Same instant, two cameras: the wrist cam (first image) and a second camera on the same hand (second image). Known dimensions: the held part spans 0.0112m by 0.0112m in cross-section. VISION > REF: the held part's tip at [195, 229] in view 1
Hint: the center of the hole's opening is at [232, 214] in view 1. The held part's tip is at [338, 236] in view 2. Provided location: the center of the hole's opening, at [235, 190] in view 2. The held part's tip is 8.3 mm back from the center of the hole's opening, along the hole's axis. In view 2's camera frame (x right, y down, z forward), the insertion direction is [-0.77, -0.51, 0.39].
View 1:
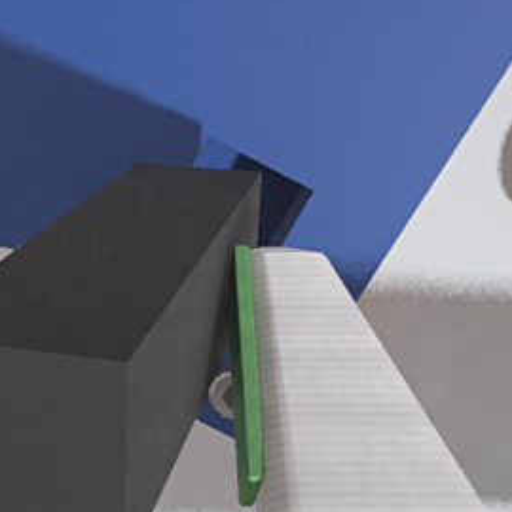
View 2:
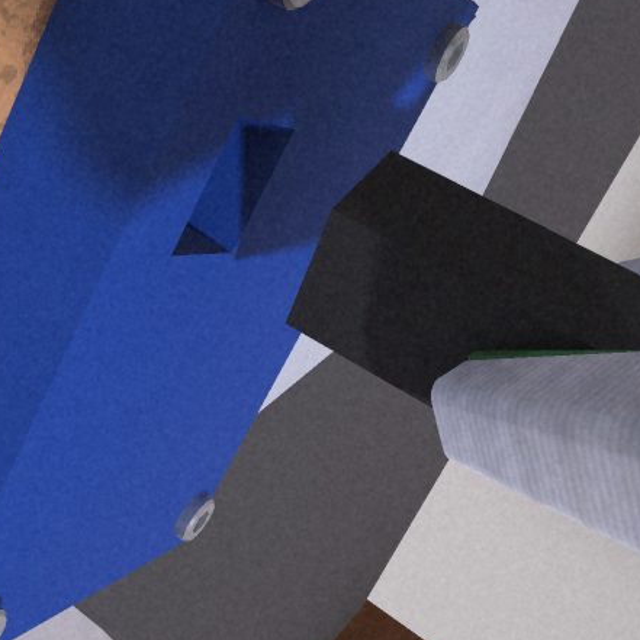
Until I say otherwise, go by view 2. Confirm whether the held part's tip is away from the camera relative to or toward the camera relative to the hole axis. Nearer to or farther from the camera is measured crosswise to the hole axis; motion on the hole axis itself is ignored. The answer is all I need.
away

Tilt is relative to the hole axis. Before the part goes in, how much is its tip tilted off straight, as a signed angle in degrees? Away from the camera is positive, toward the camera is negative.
-6°

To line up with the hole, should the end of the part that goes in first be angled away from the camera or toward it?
away

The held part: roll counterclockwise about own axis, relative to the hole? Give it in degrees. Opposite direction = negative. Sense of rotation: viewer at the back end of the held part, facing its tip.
25

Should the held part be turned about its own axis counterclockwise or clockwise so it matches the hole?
clockwise

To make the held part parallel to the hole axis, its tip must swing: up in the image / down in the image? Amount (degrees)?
up, 1°

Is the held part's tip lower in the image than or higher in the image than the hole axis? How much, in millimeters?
higher, 0.8 mm

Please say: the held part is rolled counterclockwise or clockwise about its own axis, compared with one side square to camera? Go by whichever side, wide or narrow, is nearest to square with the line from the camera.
counterclockwise

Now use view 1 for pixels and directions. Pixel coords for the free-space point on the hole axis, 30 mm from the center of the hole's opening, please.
[199, 337]

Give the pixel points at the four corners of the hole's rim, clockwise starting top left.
[207, 135], [314, 190], [256, 288], [155, 236]

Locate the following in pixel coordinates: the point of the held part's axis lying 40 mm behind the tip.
[34, 428]

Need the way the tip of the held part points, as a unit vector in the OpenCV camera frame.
[0.26, -0.34, 0.90]

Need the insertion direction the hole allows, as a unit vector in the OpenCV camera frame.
[0.18, -0.39, 0.91]

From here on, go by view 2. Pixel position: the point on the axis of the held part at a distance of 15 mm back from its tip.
[517, 333]

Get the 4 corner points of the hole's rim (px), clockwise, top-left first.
[238, 116], [294, 129], [232, 252], [170, 255]

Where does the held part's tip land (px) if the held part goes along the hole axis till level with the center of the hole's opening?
[251, 187]

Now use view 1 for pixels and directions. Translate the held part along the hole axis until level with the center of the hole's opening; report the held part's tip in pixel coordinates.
[205, 204]
